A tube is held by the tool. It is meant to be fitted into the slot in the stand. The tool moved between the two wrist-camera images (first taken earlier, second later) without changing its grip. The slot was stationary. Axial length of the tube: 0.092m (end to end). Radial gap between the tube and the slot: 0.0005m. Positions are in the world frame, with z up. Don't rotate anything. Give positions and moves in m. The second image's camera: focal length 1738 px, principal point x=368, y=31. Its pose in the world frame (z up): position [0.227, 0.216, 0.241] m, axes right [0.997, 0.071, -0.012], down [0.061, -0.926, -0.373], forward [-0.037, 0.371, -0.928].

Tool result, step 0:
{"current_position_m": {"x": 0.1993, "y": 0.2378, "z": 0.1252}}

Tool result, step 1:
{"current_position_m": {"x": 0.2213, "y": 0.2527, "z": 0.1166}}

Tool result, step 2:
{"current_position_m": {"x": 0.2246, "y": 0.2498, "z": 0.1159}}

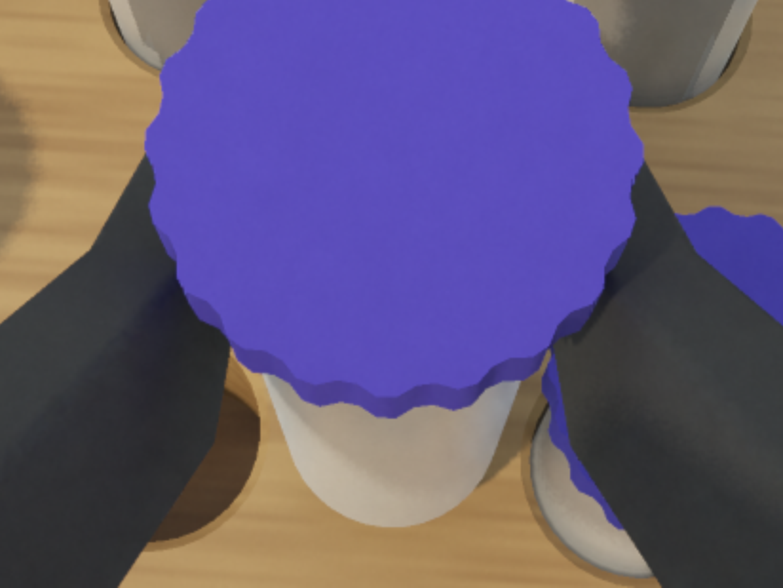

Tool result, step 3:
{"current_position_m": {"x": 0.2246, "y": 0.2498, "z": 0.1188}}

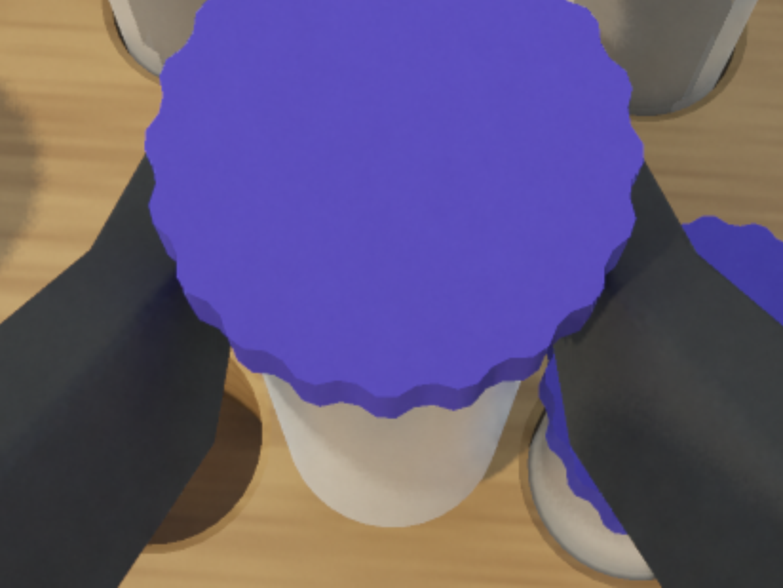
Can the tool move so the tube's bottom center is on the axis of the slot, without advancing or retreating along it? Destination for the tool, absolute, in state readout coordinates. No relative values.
{"x": 0.1984, "y": 0.2479, "z": 0.1188}
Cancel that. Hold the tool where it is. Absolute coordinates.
{"x": 0.2246, "y": 0.2498, "z": 0.1188}
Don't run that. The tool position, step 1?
{"x": 0.2213, "y": 0.2527, "z": 0.1166}
